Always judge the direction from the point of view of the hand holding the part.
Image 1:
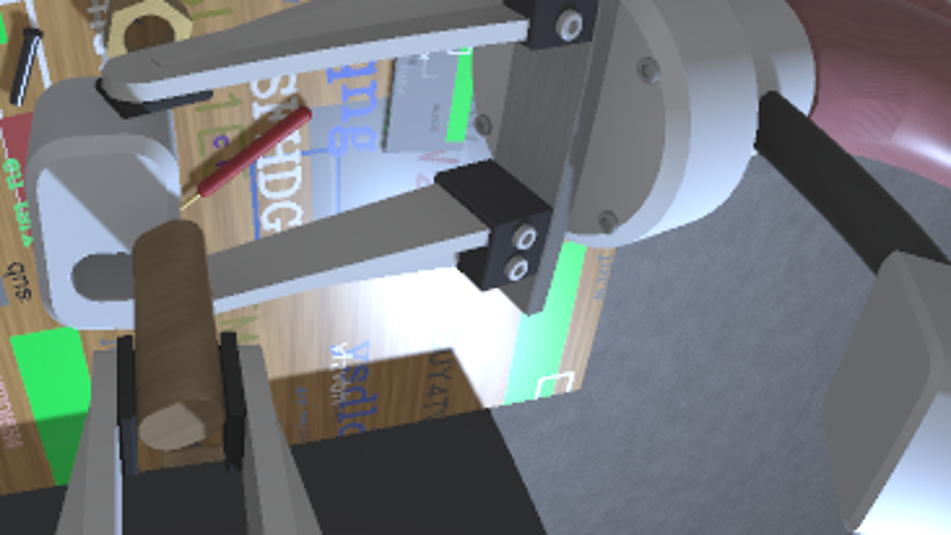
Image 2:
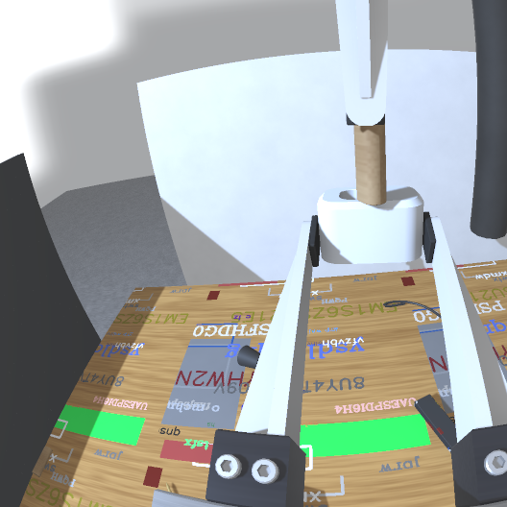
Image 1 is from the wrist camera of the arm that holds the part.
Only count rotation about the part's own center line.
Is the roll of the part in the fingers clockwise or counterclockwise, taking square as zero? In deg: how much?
counterclockwise, 28 degrees
